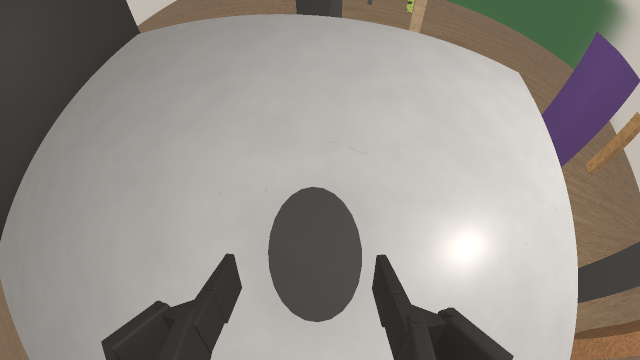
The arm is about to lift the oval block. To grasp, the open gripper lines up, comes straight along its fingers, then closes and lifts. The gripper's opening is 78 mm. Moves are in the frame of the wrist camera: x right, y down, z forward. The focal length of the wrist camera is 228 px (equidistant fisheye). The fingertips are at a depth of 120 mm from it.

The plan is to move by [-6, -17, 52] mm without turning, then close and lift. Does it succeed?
No.

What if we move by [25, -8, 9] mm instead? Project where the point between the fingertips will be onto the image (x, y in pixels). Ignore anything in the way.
[347, 256]

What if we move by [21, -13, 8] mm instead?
[341, 248]

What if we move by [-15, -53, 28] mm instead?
[284, 180]

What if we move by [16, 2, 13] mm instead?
[331, 270]
